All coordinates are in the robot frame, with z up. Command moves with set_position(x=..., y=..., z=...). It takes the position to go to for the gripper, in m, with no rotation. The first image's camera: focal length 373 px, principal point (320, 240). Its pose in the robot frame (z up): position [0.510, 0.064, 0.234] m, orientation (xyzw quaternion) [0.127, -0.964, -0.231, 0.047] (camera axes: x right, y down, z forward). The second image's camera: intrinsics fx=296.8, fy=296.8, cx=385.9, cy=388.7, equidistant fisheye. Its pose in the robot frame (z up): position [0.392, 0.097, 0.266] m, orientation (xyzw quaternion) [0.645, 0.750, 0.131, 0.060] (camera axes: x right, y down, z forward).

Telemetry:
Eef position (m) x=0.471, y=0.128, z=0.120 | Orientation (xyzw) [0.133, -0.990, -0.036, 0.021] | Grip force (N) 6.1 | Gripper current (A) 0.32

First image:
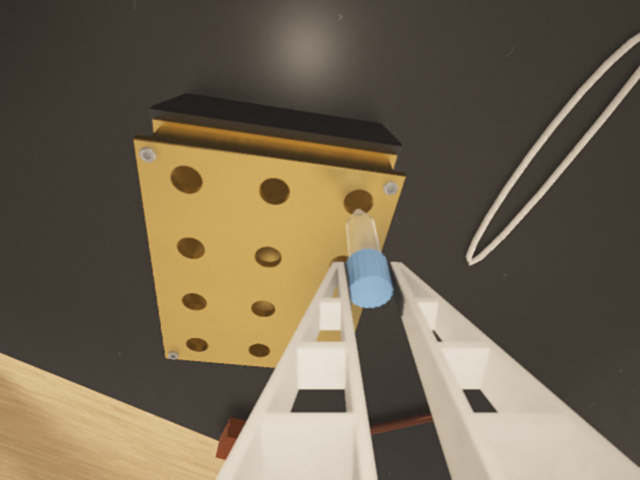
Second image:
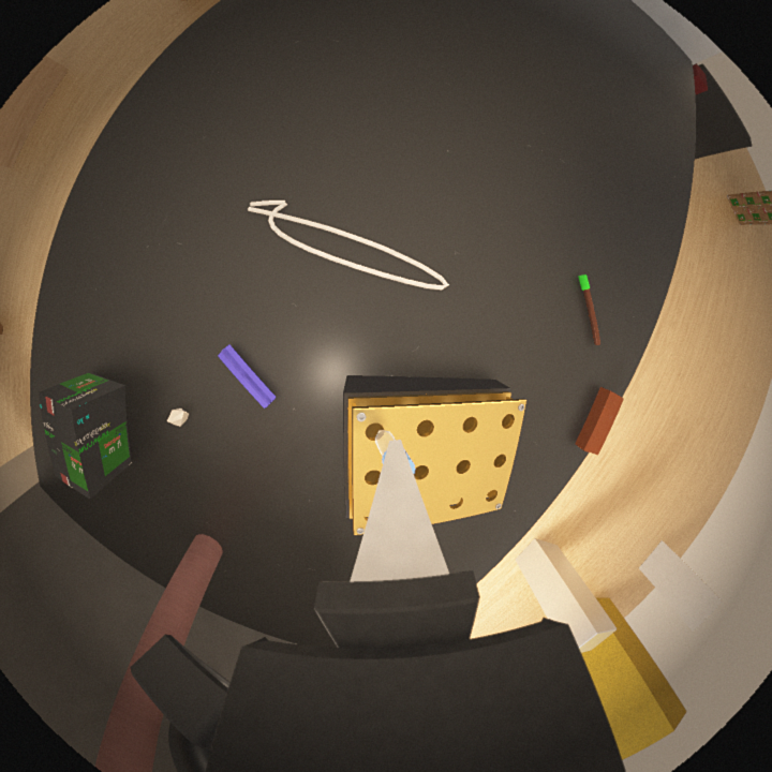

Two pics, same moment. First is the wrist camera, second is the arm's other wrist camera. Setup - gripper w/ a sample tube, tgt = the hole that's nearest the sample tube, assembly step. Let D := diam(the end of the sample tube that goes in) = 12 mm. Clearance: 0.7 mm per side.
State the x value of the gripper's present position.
0.471

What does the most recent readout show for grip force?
6.1 N
